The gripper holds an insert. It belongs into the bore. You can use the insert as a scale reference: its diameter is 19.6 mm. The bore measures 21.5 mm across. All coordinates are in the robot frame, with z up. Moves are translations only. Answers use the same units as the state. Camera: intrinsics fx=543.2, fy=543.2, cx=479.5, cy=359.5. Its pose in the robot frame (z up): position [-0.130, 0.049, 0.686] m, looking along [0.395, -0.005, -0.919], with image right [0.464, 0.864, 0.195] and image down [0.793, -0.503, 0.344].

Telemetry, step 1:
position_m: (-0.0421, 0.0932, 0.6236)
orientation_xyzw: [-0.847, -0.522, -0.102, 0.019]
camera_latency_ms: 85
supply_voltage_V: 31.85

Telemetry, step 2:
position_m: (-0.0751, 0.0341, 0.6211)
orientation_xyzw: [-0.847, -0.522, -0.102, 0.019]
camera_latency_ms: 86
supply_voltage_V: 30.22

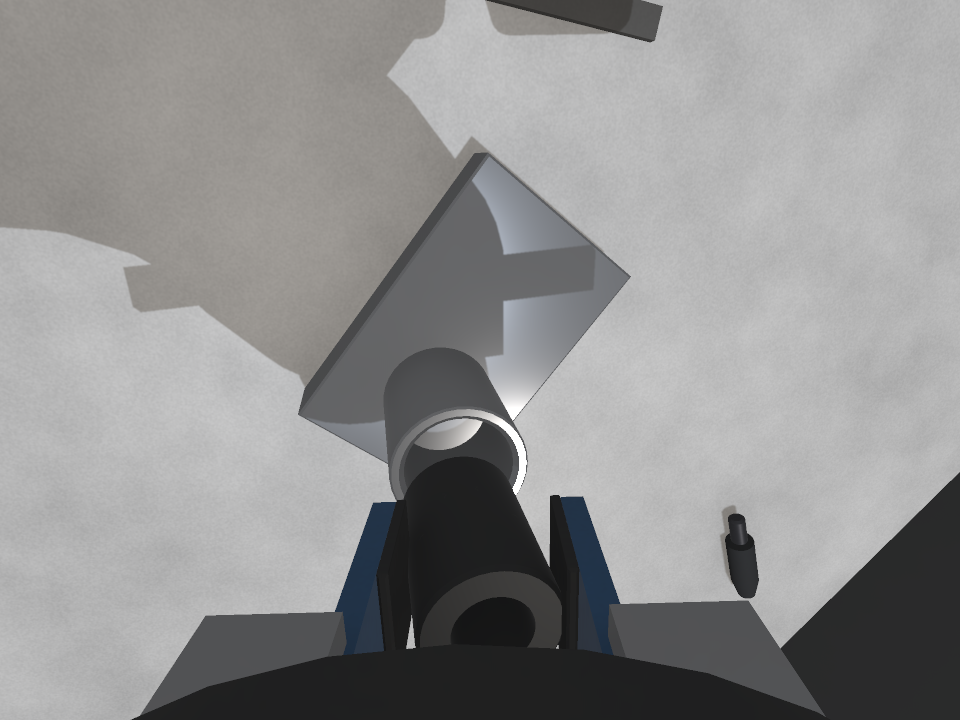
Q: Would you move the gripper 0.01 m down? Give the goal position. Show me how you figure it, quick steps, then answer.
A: Now at (-0.0751, 0.0341, 0.6211)
Move by (0.0000, 0.0000, -0.0100)
x: -0.0751 + 0.0000 = -0.0751
y: 0.0341 + 0.0000 = 0.0341
z: 0.6211 - 0.0100 = 0.6111
Answer: (-0.0751, 0.0341, 0.6111)
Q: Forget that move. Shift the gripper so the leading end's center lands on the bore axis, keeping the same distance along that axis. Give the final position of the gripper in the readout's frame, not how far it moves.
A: (-0.0743, 0.0360, 0.6211)
